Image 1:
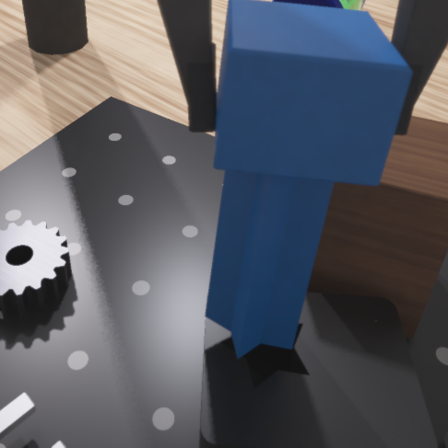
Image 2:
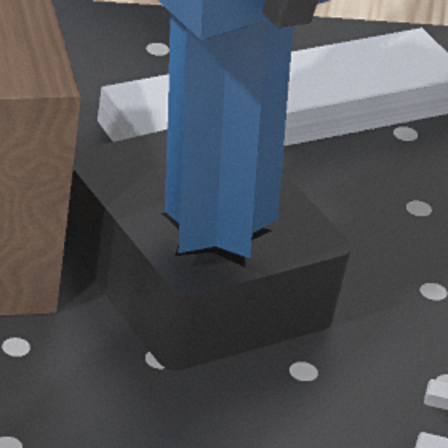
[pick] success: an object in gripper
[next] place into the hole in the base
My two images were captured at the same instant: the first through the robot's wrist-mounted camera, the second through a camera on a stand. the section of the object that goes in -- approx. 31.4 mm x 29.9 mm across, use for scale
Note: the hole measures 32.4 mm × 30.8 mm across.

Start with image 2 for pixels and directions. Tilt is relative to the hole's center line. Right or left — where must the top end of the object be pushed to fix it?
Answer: It must be pushed to the right.
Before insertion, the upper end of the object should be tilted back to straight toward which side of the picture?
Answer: Right
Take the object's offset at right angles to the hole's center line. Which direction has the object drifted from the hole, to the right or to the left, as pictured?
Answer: It has drifted to the right.
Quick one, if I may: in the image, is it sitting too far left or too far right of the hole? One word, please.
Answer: right
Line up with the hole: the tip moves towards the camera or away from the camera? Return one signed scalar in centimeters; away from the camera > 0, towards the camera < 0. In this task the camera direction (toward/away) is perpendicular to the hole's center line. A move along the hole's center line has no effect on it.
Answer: +0.72
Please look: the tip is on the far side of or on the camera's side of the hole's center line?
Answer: Camera's side
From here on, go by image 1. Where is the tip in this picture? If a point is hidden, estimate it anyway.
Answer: (251, 321)
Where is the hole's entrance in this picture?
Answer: (267, 345)
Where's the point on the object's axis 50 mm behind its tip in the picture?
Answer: (273, 209)
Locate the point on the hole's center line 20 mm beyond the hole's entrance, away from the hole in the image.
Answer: (273, 309)
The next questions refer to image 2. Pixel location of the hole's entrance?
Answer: (214, 232)
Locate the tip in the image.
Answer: (219, 226)
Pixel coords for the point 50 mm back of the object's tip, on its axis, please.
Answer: (227, 72)
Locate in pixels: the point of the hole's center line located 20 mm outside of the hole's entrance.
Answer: (225, 175)
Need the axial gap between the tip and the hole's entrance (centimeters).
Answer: 0.79 cm
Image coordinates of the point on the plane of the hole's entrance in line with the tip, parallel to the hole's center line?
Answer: (214, 248)
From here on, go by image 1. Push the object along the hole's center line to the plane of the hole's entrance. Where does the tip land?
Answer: (249, 335)
